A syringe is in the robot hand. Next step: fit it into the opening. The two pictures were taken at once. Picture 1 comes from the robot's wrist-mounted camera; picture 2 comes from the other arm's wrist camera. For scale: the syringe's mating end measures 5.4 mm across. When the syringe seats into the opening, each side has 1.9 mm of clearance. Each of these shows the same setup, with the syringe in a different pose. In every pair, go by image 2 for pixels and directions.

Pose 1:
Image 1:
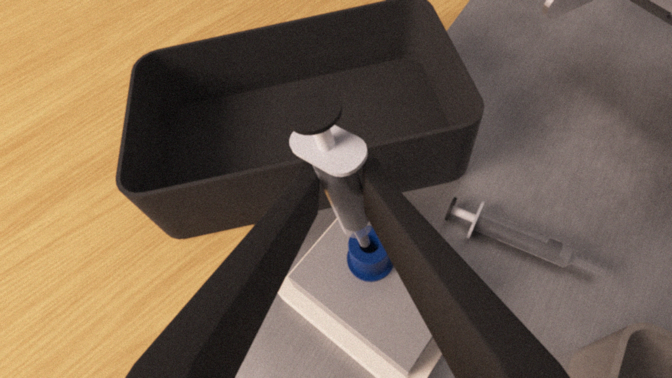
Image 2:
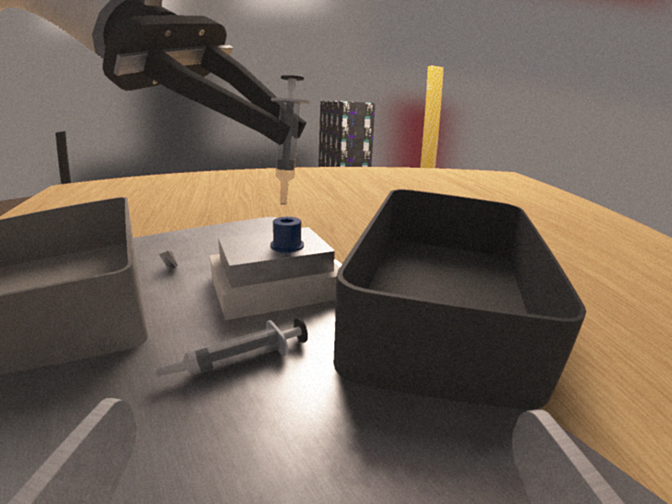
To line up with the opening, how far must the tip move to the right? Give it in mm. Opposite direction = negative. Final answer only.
+2
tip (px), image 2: (283, 204)
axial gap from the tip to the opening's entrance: 10 mm

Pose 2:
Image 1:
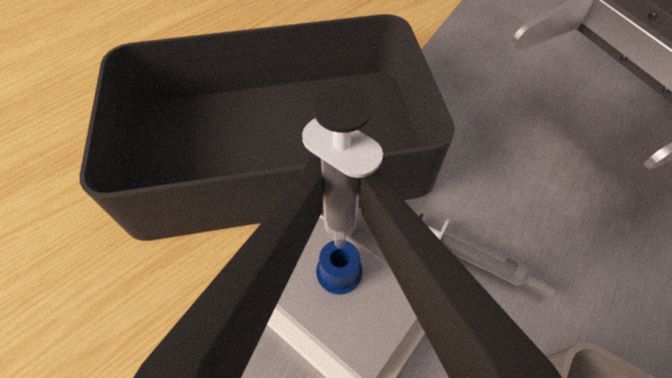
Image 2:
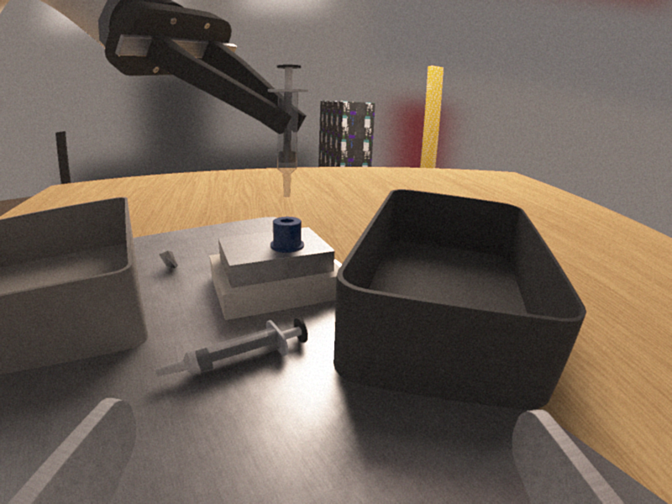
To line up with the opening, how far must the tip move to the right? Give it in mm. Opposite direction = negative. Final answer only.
0
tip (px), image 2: (286, 196)
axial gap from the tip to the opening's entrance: 16 mm

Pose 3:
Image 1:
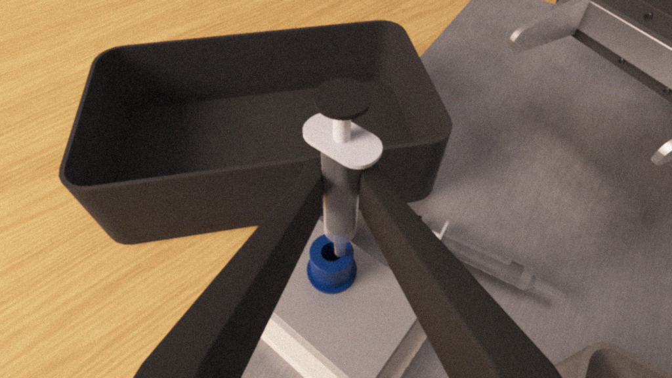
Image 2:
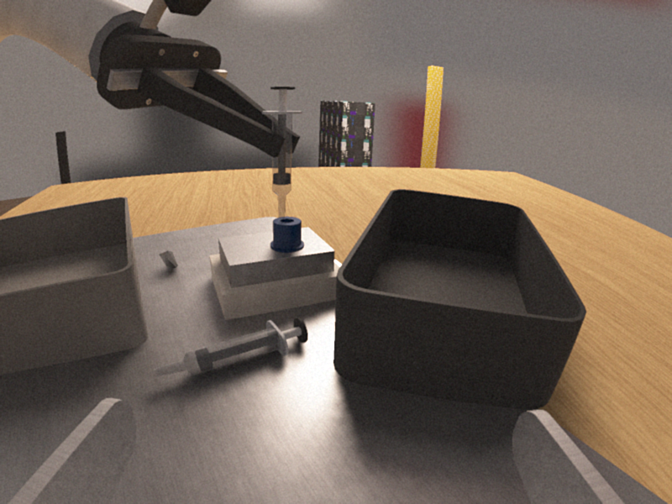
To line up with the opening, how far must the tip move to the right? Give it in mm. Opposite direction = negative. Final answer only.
+3
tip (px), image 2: (281, 217)
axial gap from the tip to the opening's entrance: 3 mm

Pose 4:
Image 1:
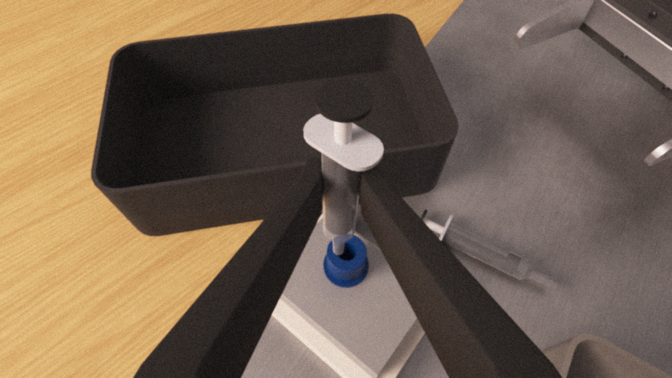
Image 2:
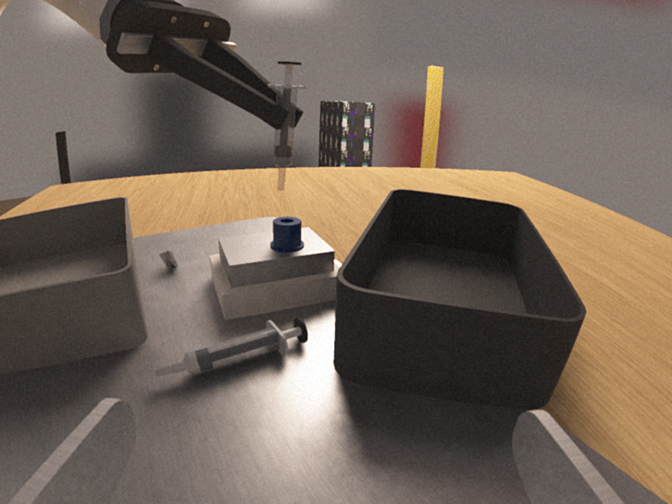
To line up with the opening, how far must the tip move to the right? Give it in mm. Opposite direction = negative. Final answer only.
+4
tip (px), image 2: (280, 189)
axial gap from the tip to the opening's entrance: 19 mm

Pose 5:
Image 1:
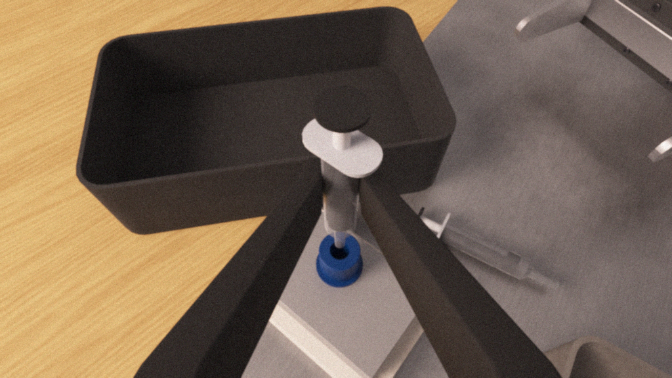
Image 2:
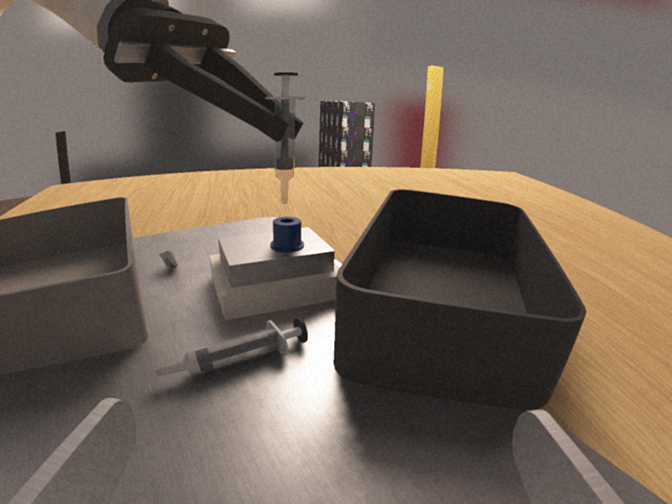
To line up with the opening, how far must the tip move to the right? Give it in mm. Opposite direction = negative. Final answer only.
+2
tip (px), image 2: (284, 203)
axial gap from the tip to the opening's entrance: 12 mm
